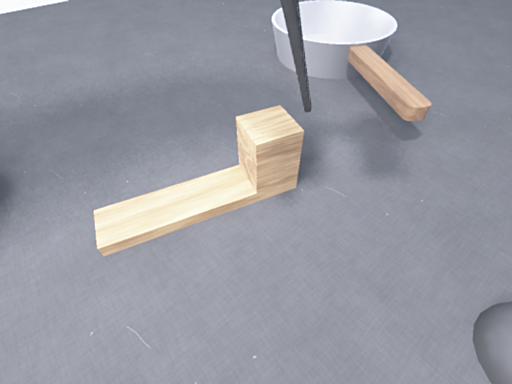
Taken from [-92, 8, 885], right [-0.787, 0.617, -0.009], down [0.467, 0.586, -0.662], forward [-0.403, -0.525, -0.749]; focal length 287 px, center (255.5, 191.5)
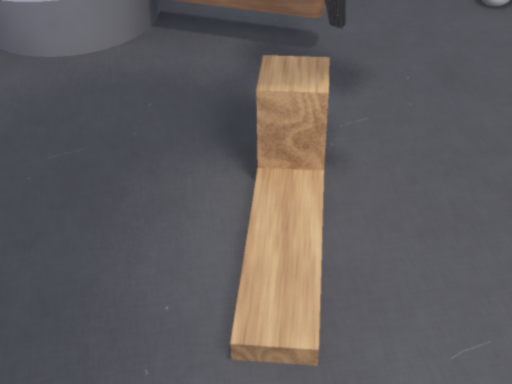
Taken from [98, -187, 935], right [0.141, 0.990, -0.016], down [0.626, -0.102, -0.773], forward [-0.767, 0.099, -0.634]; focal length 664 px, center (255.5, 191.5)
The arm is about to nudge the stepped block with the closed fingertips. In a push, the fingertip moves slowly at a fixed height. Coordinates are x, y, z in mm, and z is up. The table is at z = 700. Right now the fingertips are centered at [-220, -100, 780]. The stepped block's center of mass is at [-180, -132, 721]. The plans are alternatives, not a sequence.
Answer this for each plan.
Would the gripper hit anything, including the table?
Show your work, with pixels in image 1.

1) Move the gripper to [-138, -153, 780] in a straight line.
Path of the gripper's tip: [308, 109] to [157, 118]
Height above the table: 80 mm to 80 mm
Nothing is in the way.
Answer: No

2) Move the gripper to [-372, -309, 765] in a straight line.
Path of the gripper's tip: [308, 109] to [275, 8]
Height above the table: 80 mm to 65 mm
Nothing is in the way.
Answer: No
